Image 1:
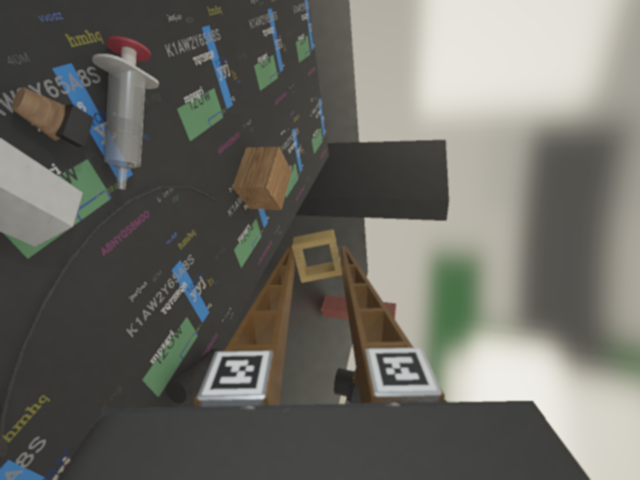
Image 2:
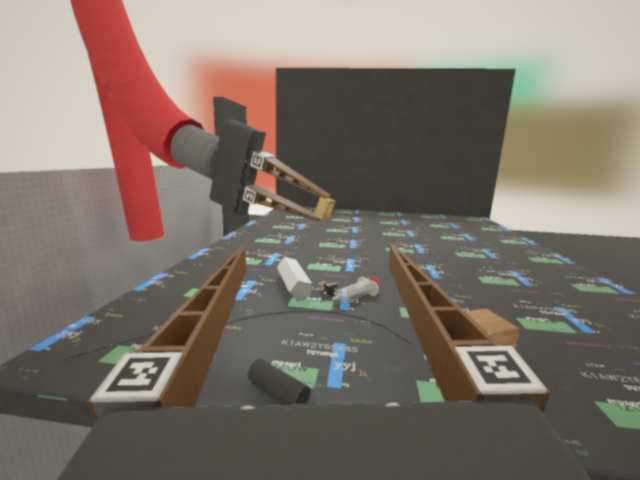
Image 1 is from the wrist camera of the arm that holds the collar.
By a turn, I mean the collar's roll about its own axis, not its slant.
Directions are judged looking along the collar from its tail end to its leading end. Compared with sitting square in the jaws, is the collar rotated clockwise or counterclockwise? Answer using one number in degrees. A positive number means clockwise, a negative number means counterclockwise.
-11
